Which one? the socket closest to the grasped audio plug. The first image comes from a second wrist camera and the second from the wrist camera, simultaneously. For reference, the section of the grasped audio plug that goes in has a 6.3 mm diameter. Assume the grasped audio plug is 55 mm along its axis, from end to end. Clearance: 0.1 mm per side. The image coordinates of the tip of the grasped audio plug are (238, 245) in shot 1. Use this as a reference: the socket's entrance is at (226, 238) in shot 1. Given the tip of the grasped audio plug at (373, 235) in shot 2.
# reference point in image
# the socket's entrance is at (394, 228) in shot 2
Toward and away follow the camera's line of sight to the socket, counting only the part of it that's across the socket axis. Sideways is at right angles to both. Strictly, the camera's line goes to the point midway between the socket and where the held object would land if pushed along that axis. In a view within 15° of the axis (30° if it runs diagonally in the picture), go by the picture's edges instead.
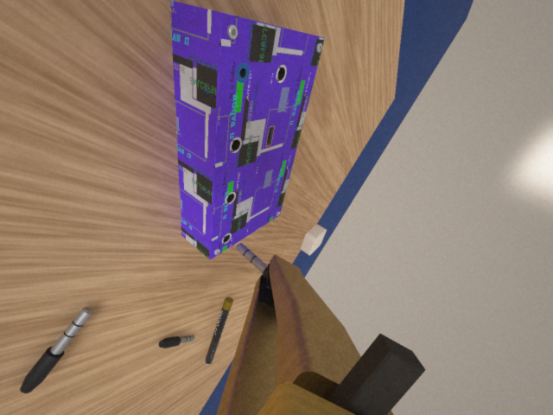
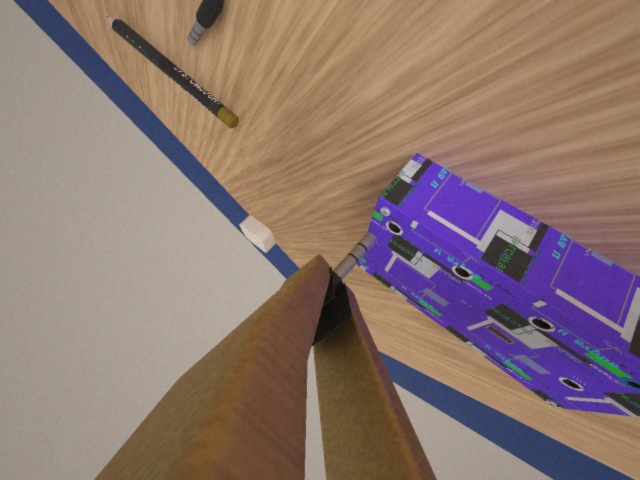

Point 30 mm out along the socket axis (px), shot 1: (256, 262)
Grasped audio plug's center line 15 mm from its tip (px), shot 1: (252, 257)
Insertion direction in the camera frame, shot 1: [-0.77, -0.49, 0.41]
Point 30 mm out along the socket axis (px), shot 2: (357, 273)
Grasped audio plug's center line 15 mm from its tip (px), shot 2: (354, 256)
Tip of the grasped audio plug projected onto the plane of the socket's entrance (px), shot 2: (380, 227)
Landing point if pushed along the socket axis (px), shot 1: (232, 240)
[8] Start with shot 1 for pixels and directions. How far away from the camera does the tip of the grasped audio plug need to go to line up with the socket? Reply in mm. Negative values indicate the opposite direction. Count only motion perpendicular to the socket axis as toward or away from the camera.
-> -9.3
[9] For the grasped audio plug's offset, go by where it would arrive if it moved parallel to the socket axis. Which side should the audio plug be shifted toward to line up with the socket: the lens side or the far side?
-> the lens side
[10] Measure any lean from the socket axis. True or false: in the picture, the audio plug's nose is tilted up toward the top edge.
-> True
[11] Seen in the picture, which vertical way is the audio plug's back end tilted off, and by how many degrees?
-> Down, 4°
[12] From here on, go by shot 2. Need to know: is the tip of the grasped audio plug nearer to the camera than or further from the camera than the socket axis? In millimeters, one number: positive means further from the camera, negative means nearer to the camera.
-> 7.5
